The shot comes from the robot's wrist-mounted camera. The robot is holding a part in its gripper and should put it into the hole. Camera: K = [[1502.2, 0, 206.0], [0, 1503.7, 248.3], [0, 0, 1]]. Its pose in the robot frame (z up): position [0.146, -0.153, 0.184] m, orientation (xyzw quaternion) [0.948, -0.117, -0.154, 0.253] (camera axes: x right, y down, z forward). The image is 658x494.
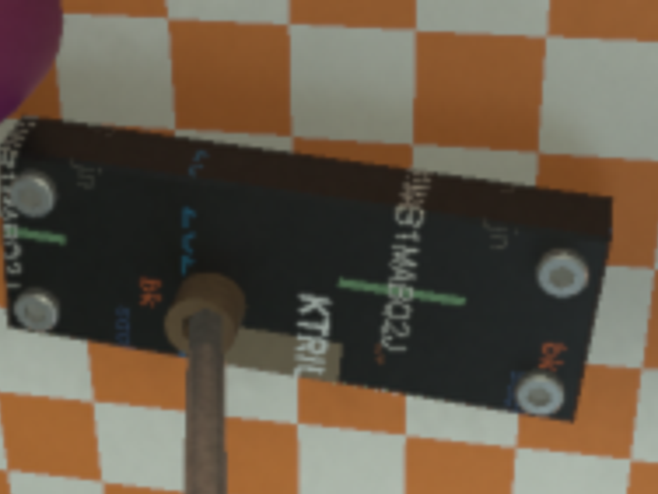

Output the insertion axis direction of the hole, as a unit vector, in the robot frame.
[0.00, 0.00, -1.00]
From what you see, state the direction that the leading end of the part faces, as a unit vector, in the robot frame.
[-0.25, -0.02, -0.97]
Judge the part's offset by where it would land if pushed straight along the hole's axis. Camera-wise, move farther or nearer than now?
Farther
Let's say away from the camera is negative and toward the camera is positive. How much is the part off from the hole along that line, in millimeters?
+3.3 mm
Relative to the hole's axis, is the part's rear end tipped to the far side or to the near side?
near side
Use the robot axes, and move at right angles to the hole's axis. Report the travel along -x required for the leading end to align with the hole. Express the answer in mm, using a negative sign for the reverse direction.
2.2
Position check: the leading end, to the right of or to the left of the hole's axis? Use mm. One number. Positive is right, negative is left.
0.3
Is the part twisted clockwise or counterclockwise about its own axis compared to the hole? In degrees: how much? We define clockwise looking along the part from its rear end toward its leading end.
Unclear from this view: somewhere between 19° clockwise and 10° counterclockwise. I'd look again from closer, or from another side.
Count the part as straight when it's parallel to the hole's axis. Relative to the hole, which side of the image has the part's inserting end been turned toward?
Left
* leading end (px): [205, 322]
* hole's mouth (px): [200, 329]
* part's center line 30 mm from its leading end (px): [205, 447]
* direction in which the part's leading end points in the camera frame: [0.00, -0.45, 0.89]
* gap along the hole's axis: 2.3 mm
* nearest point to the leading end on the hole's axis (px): [196, 339]
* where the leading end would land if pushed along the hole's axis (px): [209, 313]
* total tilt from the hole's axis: 14°
